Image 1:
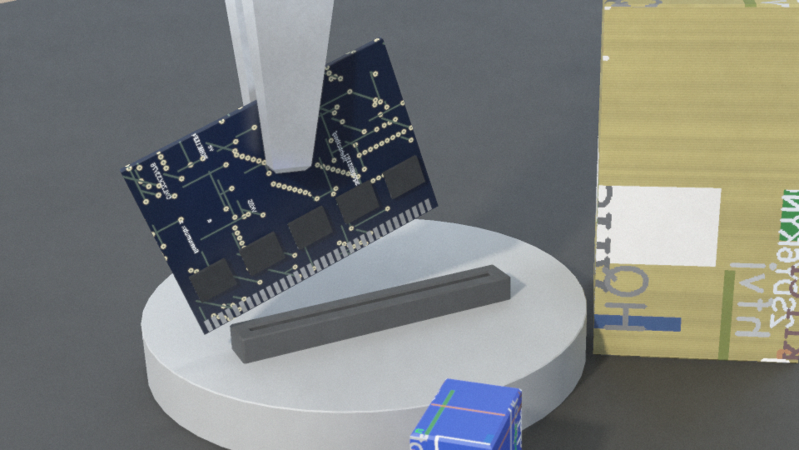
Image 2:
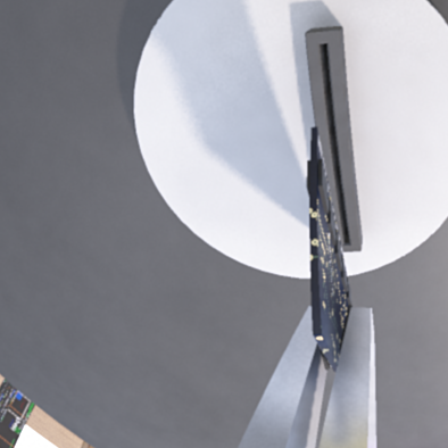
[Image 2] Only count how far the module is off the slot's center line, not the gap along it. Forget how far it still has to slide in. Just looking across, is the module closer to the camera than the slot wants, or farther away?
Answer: farther away

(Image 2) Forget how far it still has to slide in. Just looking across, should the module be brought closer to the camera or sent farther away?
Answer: closer

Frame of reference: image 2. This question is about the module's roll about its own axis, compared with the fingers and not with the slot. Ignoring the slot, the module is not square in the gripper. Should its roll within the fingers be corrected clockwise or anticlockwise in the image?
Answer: Anticlockwise

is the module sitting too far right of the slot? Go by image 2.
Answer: yes

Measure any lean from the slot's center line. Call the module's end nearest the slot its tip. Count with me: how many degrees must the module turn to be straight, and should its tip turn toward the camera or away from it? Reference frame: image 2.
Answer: 16.1 degrees, away from the camera.

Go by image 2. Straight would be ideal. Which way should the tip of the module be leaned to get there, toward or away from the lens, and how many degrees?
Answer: Away from the lens, 16.1°

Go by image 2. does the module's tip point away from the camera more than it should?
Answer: no

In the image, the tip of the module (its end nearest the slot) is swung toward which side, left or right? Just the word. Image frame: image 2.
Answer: left

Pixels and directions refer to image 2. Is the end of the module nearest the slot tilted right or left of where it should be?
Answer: left

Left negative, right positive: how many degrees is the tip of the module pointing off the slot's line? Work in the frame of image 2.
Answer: -13.0°
